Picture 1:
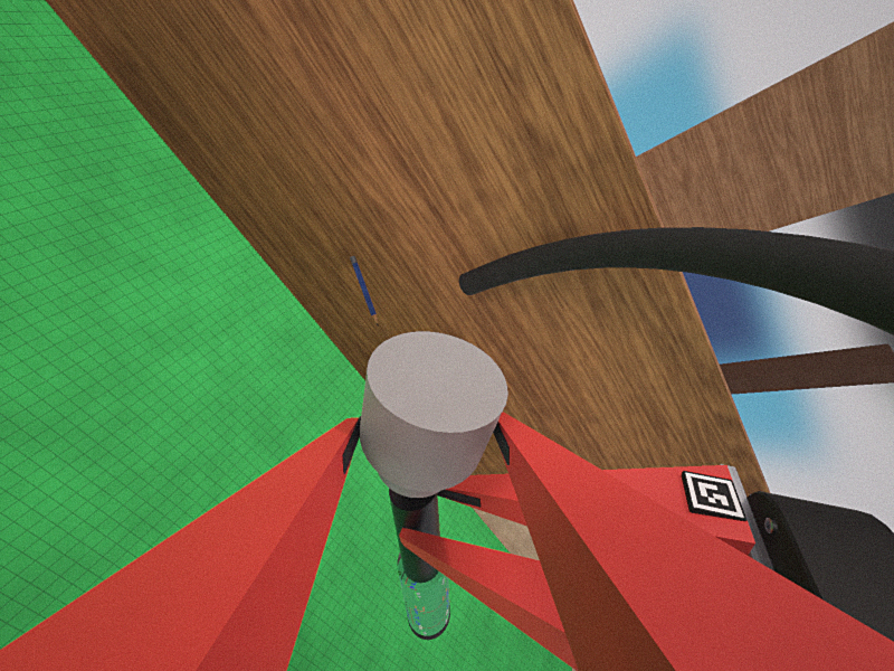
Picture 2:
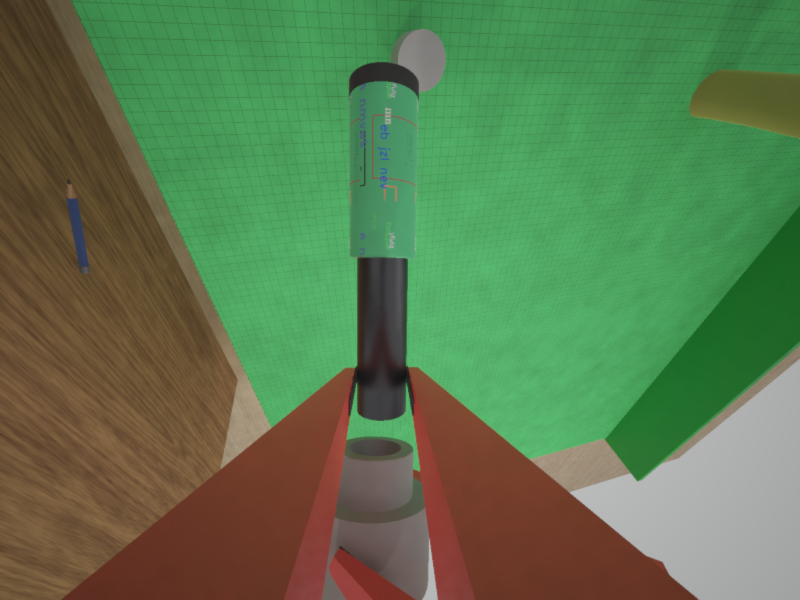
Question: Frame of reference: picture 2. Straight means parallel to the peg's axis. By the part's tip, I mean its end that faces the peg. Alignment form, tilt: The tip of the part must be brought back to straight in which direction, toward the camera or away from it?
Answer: The tip must be brought back 14.2° toward the camera.

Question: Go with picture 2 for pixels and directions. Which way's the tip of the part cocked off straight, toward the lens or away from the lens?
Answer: Away

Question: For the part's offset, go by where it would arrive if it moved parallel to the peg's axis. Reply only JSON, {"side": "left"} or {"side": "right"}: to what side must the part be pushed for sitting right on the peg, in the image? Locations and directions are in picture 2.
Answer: {"side": "right"}

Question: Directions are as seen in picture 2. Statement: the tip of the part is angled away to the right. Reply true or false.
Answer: true

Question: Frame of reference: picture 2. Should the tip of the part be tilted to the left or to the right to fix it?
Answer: The tip should be tilted to the left.

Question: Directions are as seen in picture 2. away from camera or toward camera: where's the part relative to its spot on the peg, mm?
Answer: toward camera, 1 mm
